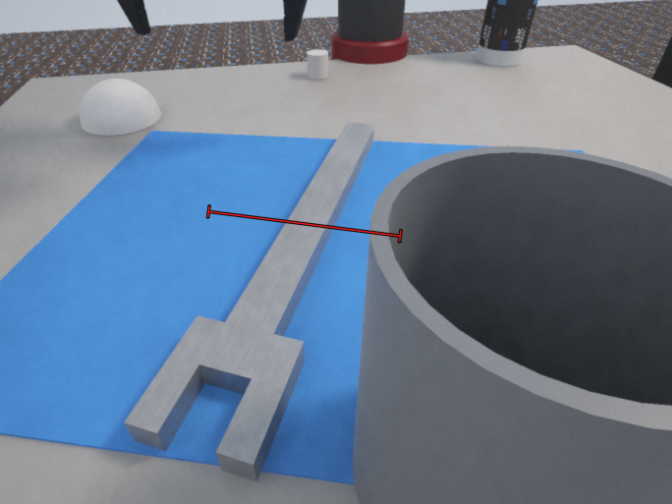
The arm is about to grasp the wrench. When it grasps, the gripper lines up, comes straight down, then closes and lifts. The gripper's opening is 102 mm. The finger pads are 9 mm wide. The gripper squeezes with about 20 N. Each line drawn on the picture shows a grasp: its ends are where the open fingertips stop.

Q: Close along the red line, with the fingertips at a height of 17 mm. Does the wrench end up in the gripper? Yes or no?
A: No
